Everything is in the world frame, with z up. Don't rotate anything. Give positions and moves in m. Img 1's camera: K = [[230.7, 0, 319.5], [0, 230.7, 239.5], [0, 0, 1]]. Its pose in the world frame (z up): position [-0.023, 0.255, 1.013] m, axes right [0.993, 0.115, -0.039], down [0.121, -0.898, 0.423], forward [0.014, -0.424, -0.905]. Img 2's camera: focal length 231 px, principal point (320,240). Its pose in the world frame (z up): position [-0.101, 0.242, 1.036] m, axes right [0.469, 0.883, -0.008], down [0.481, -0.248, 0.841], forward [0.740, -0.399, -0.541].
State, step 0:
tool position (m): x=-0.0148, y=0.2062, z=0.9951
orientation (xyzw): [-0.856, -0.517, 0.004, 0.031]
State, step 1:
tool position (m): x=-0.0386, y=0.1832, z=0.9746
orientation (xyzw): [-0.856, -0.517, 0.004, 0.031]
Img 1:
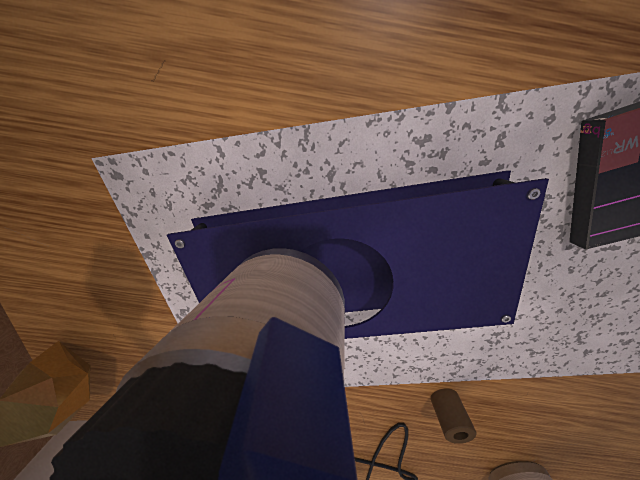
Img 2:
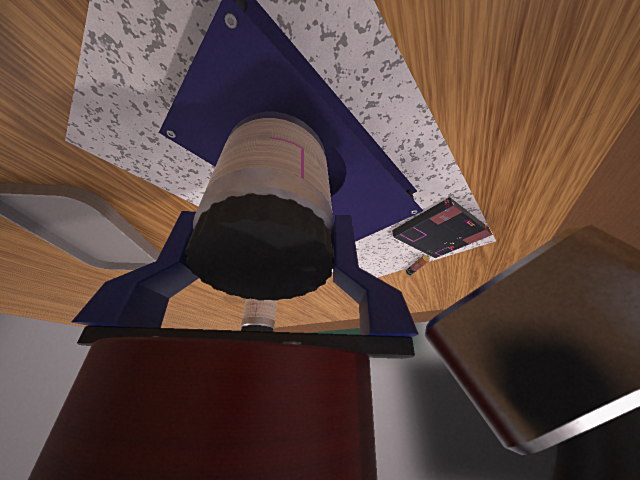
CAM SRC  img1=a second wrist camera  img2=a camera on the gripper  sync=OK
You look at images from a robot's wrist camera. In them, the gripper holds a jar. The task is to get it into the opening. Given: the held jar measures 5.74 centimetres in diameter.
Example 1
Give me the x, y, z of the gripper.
x=-0.0386, y=0.1832, z=0.9746
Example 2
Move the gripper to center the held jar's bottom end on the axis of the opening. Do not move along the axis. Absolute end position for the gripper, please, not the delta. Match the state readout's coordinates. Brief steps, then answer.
Now at x=-0.0386, y=0.1832, z=0.9746
Move by x=0.0260, y=0.0018, z=0.0000
x: -0.0386 + 0.0260 = -0.0126
y: 0.1832 + 0.0018 = 0.1850
z: 0.9746 + 0.0000 = 0.9746
=> x=-0.0126, y=0.1850, z=0.9746
